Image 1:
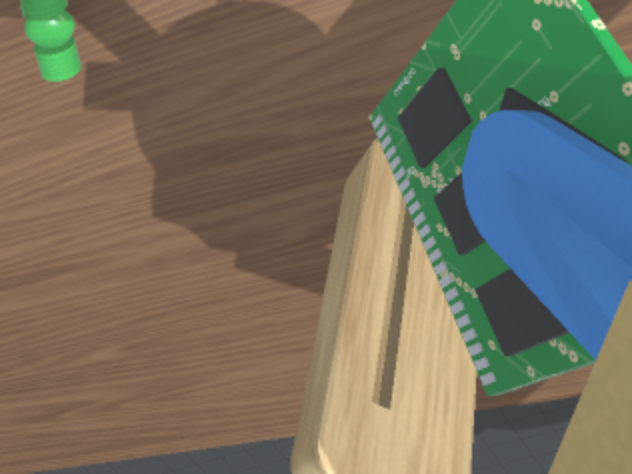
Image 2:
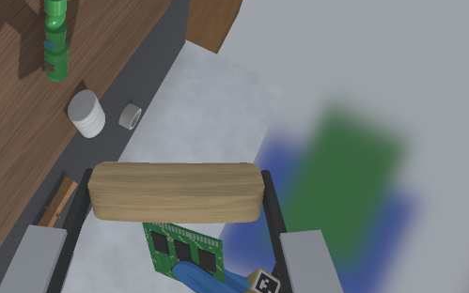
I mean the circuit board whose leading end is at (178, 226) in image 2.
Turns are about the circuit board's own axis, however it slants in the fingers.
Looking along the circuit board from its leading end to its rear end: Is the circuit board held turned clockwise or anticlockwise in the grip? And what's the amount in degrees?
5° clockwise

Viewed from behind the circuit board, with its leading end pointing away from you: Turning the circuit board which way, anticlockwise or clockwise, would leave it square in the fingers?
clockwise

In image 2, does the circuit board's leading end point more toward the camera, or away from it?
toward

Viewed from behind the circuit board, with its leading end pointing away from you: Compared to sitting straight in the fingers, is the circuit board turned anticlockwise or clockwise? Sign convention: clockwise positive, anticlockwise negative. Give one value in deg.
-5
